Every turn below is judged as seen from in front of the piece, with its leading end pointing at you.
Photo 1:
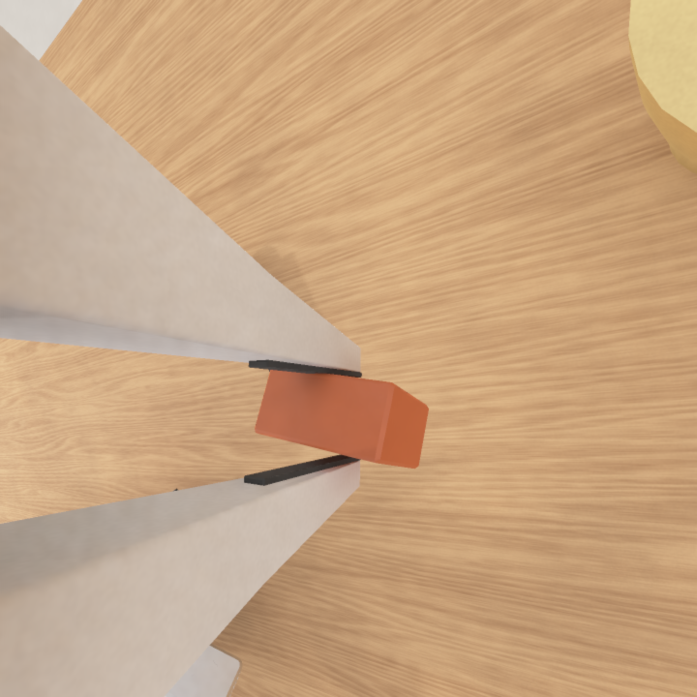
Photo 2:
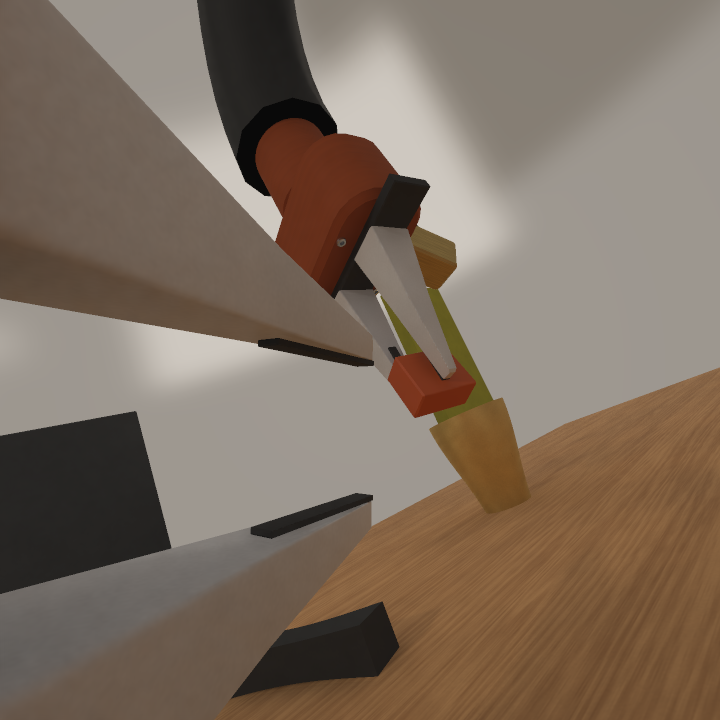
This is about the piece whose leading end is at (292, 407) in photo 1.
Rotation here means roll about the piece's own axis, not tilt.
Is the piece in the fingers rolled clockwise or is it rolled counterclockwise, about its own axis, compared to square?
Counterclockwise
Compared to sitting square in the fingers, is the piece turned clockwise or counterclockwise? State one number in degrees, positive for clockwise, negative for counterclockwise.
-10.9
